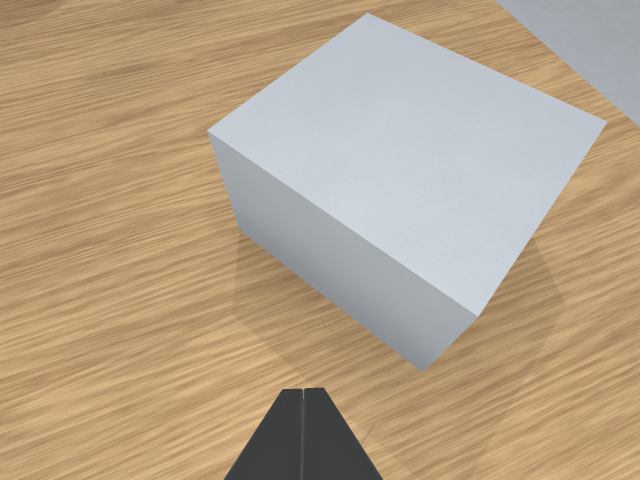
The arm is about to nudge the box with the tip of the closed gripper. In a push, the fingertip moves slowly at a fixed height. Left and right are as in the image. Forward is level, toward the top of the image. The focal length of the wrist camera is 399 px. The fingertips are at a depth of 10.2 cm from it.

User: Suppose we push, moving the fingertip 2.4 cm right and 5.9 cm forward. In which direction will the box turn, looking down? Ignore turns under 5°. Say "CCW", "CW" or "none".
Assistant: none
